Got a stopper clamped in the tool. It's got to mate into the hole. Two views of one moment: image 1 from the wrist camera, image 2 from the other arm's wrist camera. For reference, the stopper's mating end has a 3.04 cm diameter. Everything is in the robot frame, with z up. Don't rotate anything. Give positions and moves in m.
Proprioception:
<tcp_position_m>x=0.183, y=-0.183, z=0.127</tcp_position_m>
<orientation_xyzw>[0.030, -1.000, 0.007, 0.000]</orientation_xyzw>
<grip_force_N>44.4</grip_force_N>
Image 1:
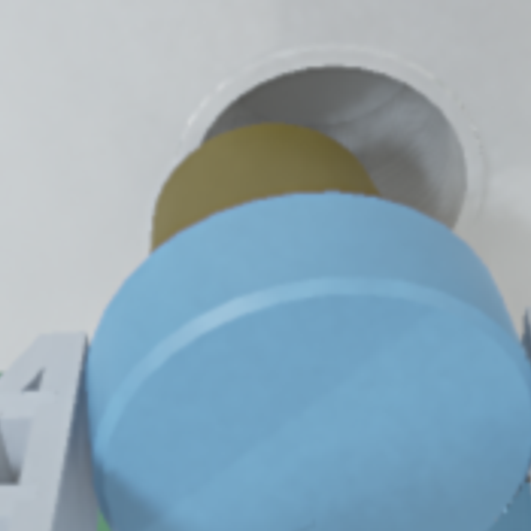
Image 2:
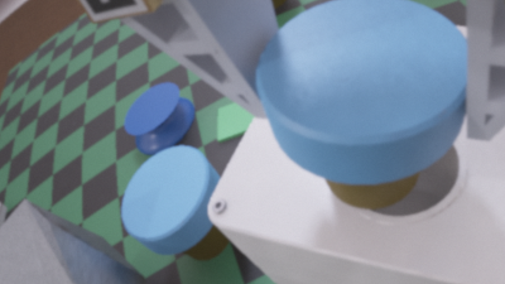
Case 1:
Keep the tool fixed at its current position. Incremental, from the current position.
x=0.000, y=0.000, z=0.000
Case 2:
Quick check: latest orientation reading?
[0.030, -1.000, 0.007, 0.000]
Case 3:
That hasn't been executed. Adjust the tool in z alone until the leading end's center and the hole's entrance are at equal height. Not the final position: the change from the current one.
x=0.000, y=0.000, z=-0.002
